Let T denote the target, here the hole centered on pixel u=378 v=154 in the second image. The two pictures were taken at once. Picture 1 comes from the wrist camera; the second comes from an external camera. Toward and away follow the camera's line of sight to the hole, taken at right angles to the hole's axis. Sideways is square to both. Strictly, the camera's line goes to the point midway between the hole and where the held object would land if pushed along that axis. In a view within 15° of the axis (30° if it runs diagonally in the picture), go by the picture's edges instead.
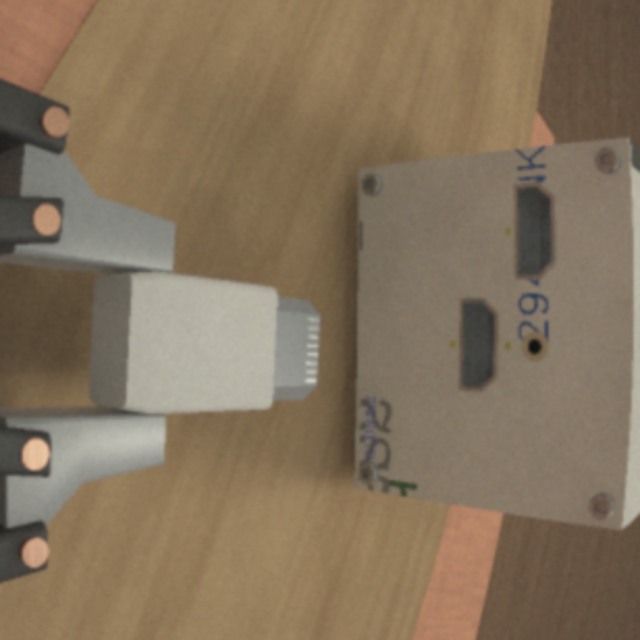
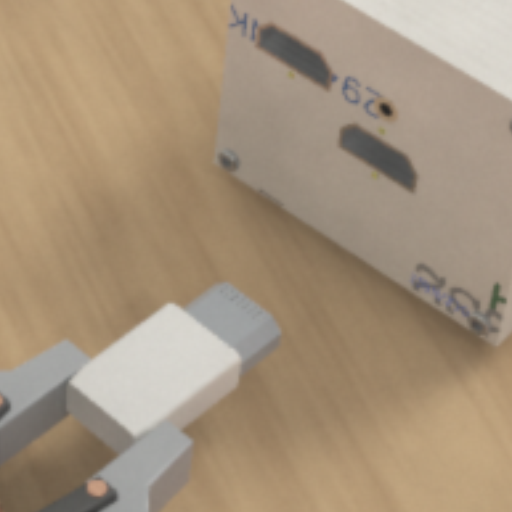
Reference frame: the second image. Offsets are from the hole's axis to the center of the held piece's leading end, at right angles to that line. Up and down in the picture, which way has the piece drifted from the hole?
Down
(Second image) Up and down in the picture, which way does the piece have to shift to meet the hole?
Up
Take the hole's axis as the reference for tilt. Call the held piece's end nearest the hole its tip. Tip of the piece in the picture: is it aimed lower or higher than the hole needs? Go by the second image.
lower
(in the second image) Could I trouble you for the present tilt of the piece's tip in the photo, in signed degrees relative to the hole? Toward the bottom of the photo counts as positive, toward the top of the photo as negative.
+3°
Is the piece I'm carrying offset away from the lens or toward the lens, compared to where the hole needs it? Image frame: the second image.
It's offset away from the lens.
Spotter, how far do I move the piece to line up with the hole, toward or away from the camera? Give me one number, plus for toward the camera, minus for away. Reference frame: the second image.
+15.7 mm
